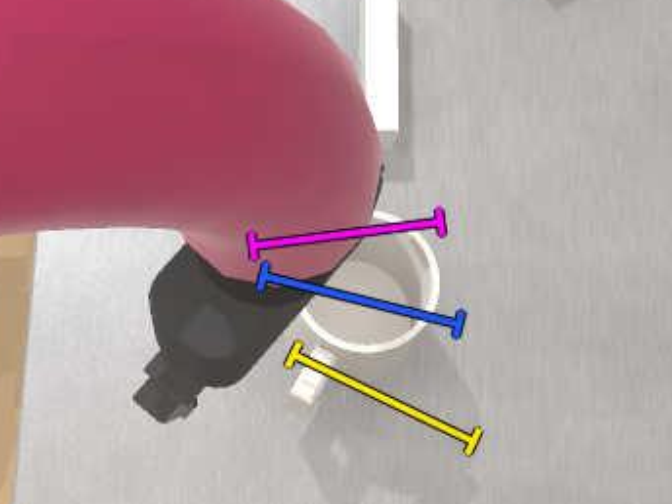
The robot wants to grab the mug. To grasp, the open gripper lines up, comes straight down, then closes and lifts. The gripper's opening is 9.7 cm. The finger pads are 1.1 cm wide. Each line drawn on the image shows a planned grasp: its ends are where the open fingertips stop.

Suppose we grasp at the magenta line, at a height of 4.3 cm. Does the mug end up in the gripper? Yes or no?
No
